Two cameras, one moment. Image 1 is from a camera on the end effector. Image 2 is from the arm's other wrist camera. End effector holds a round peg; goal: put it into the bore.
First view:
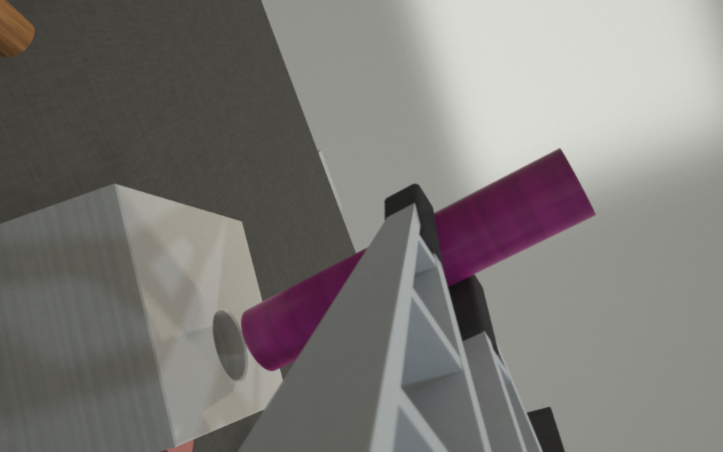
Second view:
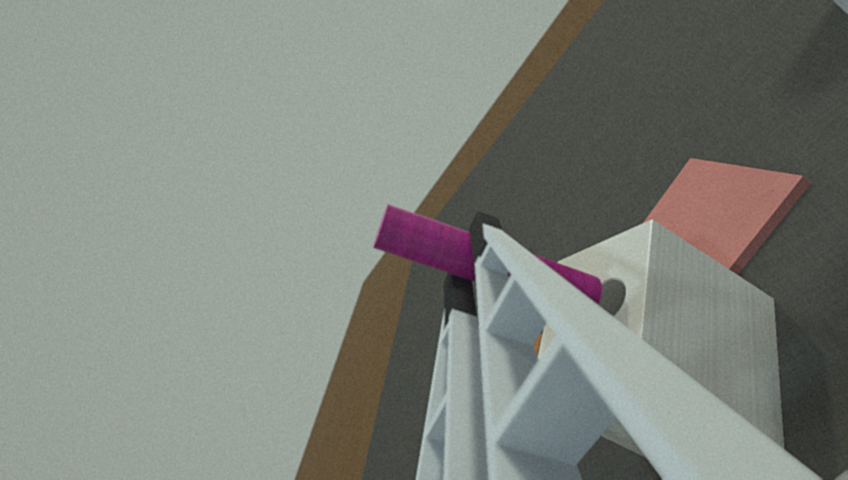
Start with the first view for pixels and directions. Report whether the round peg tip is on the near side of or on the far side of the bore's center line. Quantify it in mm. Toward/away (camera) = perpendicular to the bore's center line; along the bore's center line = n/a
3.5 mm to the near side
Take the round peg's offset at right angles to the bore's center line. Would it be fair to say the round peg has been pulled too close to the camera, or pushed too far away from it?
pulled
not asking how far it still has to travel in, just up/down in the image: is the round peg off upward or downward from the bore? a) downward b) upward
a
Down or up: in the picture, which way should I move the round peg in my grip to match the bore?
up
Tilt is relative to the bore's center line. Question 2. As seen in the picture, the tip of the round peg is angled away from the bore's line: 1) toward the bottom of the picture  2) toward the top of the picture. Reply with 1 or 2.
1
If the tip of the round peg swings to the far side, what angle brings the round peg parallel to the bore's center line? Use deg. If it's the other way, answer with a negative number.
-6
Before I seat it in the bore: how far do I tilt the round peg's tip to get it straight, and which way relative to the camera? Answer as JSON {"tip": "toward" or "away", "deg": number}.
{"tip": "toward", "deg": 6}
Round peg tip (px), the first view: (261, 339)
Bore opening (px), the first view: (231, 344)
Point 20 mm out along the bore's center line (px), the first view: (309, 320)
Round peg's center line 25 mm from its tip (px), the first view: (354, 293)
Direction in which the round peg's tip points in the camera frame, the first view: [-0.85, 0.45, 0.26]
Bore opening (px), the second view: (606, 299)
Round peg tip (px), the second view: (588, 296)
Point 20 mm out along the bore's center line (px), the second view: (563, 274)
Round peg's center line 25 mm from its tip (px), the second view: (524, 274)
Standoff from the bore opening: 8.8 mm
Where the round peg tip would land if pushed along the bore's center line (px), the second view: (607, 307)
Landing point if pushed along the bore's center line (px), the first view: (226, 350)
